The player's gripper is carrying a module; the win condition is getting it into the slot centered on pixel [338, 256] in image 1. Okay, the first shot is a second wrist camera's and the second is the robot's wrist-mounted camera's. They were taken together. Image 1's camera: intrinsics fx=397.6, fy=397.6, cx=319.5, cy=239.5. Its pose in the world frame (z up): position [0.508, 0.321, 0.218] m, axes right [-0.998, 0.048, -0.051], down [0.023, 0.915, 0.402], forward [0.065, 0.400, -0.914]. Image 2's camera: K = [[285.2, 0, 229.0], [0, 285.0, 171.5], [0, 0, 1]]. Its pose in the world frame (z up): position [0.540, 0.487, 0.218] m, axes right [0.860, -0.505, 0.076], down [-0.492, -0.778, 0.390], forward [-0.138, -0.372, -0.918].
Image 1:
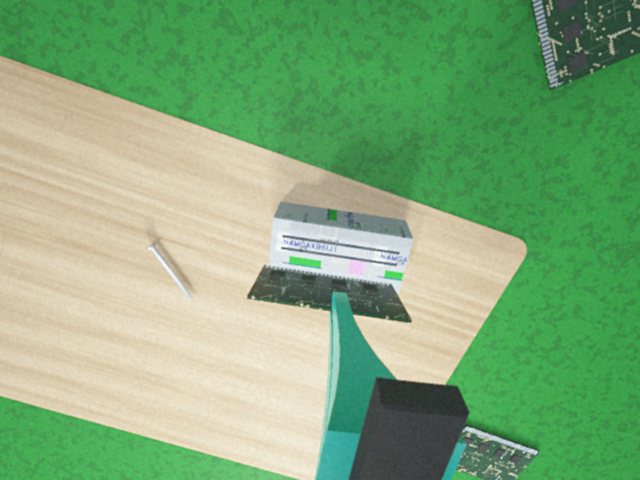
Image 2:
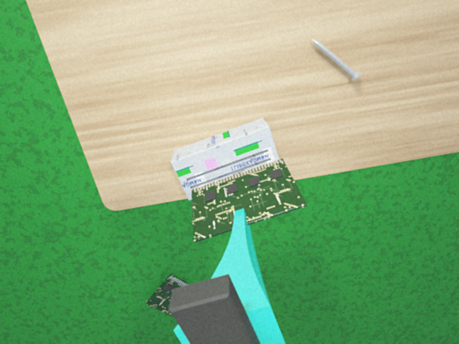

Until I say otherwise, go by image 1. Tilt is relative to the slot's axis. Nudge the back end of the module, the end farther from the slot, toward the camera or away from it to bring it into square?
Away from it
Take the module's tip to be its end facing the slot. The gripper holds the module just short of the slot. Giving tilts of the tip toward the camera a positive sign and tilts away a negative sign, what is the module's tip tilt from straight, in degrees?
-12°
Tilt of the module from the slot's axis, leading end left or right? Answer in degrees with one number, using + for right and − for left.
-2
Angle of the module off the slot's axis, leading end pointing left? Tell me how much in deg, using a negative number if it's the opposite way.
2
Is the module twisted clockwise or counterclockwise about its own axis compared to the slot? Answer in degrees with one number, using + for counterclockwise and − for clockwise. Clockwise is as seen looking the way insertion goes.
-1
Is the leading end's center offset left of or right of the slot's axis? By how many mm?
left, 5 mm
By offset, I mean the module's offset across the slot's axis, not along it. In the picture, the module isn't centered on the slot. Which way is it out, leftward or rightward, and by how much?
Leftward, 5 mm
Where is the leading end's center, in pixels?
[327, 275]
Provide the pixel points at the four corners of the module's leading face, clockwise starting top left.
[266, 264], [389, 283], [389, 286], [265, 267]
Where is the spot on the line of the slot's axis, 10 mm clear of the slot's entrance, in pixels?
[338, 265]
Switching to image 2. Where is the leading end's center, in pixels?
[236, 174]
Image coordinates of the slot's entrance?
[226, 165]
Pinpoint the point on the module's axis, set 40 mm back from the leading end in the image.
[248, 218]
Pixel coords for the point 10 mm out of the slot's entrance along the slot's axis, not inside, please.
[227, 170]
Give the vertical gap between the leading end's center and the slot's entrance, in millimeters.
22 mm
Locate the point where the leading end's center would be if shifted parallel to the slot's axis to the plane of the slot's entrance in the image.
[233, 162]
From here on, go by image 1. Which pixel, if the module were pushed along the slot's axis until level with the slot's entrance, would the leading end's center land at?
[329, 255]
